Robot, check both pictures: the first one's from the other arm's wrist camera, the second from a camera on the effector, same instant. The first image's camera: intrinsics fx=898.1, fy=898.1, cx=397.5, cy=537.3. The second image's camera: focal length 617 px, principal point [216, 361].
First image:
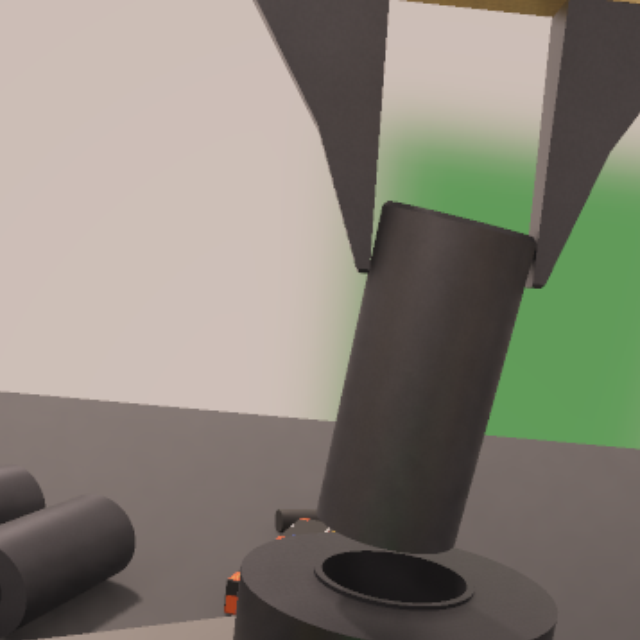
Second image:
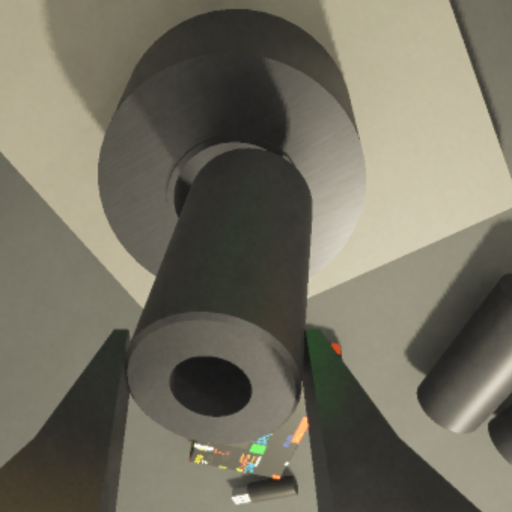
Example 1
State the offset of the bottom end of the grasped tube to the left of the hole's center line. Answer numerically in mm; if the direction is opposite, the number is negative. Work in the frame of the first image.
4
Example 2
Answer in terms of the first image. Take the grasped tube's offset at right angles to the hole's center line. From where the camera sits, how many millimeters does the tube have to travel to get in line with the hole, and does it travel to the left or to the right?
4 mm, to the right
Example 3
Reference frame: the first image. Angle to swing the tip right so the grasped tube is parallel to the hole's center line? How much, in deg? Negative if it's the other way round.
5
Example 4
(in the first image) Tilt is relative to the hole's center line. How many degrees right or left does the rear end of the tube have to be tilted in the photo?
5° left.
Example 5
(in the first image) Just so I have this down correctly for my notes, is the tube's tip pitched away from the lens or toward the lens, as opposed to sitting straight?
Away
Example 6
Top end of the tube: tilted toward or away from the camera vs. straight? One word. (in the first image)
toward
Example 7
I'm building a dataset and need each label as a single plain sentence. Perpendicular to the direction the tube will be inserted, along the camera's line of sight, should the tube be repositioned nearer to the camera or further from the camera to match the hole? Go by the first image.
It should be repositioned further from the camera.
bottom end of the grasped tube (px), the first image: [386, 525]
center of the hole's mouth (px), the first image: [394, 575]
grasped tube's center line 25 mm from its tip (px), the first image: [409, 430]
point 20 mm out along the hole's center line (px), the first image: [405, 502]
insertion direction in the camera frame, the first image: [-0.15, 0.95, 0.29]
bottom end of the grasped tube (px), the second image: [249, 208]
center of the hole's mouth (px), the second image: [235, 201]
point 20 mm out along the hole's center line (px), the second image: [232, 236]
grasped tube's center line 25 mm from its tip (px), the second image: [239, 254]
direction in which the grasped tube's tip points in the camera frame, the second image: [0.14, -0.66, 0.74]
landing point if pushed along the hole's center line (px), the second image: [250, 183]
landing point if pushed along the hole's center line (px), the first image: [377, 581]
